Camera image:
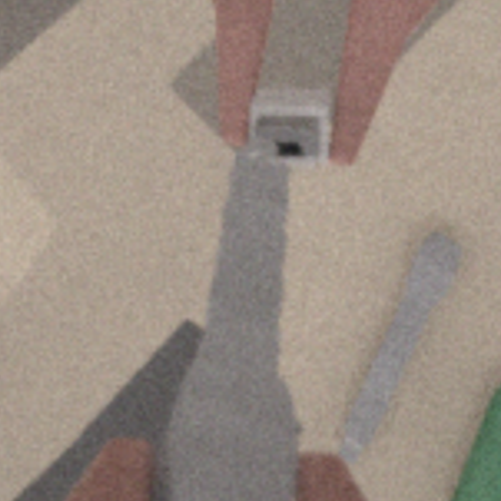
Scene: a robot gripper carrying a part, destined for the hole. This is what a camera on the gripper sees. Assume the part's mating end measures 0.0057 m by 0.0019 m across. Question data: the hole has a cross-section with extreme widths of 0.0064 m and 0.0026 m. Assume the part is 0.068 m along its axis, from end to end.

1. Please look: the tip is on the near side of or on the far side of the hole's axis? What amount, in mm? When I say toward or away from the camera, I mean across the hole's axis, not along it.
3.0 mm to the near side
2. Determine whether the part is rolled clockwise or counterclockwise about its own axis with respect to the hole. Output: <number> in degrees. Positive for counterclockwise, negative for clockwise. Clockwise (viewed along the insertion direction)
-16
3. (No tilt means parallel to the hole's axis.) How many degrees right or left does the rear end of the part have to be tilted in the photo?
5° left.
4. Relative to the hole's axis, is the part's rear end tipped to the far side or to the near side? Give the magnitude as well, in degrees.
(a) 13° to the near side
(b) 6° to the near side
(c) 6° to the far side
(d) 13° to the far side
d
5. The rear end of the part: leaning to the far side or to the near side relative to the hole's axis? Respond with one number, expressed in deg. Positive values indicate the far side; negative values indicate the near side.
13
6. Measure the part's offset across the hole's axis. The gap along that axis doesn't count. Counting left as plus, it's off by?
3.6 mm
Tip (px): (263, 144)
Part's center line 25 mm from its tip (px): (251, 245)
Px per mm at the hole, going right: 6.0
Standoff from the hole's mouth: 10.4 mm
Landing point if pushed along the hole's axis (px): (268, 126)
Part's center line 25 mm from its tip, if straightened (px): (246, 201)
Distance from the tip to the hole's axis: 4.7 mm
